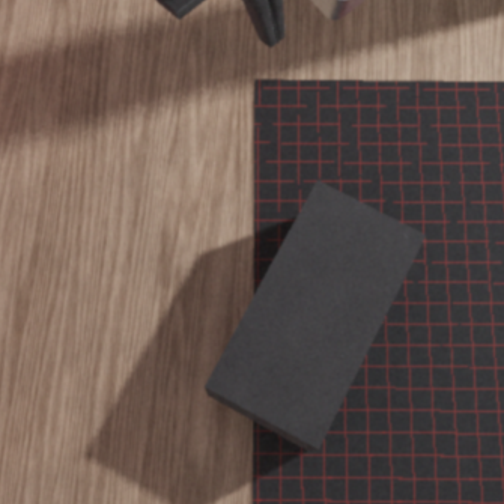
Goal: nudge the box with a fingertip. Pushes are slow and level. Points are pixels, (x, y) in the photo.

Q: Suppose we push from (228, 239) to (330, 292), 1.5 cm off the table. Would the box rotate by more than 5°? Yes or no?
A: Yes
